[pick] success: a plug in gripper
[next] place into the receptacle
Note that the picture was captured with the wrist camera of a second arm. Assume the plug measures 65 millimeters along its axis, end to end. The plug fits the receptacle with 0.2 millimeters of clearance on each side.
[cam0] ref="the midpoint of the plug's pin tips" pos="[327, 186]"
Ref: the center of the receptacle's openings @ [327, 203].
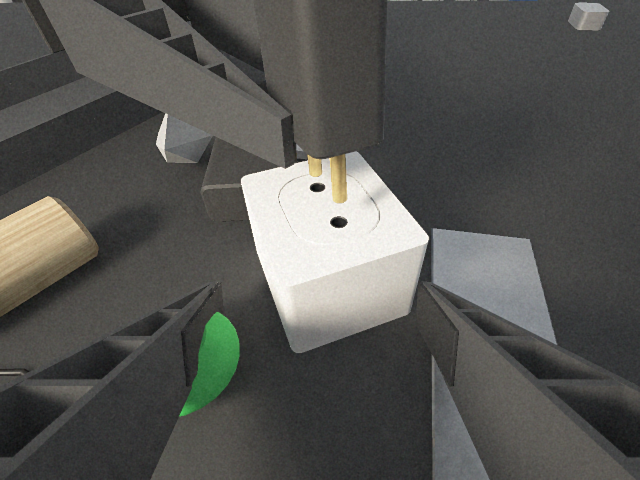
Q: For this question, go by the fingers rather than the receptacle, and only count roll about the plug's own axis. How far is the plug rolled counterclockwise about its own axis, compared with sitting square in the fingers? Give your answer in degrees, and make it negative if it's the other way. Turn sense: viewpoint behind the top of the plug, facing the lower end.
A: -15.7
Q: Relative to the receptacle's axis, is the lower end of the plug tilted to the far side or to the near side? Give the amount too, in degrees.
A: 8.4 degrees to the near side
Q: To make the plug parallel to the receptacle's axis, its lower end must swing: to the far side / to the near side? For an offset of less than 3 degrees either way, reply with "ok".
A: far side
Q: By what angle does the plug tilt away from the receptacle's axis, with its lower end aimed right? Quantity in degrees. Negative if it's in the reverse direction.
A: 2.6
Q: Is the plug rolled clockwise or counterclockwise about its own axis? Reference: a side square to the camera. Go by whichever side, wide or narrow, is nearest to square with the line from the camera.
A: counterclockwise
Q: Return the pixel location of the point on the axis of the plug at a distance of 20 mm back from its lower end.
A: [322, 124]
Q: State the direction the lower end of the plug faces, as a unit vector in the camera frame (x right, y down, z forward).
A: [0.08, 0.79, 0.60]
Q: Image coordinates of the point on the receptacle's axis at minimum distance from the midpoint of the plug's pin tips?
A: [327, 186]
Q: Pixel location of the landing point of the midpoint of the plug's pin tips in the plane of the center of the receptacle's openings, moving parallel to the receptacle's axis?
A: [327, 203]
